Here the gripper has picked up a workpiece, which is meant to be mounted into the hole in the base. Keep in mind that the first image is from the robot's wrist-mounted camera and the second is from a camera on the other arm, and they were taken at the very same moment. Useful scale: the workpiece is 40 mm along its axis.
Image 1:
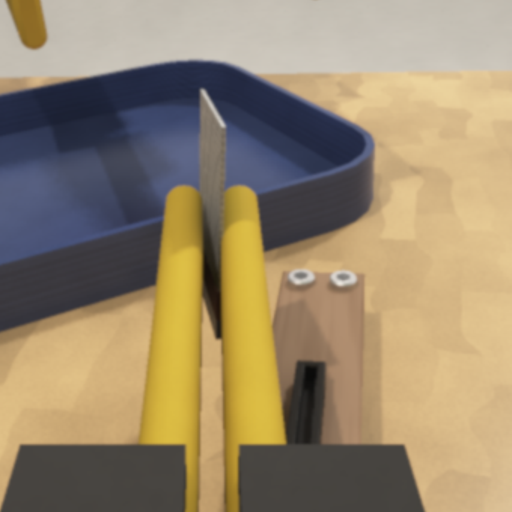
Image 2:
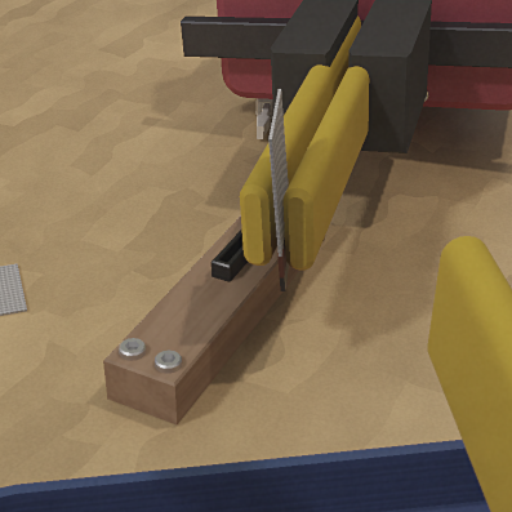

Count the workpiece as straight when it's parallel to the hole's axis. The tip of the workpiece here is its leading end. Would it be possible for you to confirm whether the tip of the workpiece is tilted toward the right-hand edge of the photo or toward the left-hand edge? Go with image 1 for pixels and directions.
It is tilted toward the left-hand edge.
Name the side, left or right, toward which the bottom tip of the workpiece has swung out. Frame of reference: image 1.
left
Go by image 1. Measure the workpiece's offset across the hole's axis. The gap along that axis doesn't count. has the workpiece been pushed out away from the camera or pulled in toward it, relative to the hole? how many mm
pushed out away from the camera, 20.2 mm
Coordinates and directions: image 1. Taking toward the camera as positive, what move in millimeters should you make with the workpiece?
20.2 mm
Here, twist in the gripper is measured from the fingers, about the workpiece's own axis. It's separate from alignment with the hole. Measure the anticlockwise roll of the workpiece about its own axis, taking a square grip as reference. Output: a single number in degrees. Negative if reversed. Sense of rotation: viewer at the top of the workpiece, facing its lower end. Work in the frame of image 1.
+9
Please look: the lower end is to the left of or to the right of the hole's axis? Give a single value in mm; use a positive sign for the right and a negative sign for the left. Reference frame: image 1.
-16.9
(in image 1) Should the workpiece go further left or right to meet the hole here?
right
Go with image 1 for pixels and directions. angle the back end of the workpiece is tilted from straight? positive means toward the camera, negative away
-3°
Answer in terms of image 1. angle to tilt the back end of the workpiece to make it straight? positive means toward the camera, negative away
+3°
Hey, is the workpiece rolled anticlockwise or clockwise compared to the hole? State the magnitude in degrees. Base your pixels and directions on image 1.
anticlockwise, 20 deg
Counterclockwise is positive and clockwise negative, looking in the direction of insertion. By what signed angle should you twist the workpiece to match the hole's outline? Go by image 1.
-20°
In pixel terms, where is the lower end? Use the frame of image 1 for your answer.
[208, 307]
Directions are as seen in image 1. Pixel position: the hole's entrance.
[305, 407]
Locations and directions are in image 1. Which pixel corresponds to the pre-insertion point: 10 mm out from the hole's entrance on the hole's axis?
[305, 362]
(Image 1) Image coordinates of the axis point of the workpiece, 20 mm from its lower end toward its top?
[210, 213]
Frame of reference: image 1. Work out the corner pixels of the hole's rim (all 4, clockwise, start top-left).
[304, 364], [317, 365], [307, 457], [292, 456]
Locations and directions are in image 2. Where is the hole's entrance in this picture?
[244, 237]
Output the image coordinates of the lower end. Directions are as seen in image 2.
[287, 262]
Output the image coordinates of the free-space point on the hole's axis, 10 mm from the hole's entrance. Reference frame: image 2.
[244, 205]
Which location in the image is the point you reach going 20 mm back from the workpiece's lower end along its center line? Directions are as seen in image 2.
[281, 191]
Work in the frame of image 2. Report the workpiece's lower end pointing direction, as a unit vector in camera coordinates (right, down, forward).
[0.13, 0.77, 0.63]
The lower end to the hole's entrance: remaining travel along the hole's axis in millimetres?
8.9 mm
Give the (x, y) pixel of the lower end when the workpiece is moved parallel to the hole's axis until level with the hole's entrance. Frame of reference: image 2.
[285, 292]
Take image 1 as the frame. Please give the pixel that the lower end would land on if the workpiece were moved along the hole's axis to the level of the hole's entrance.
[212, 343]
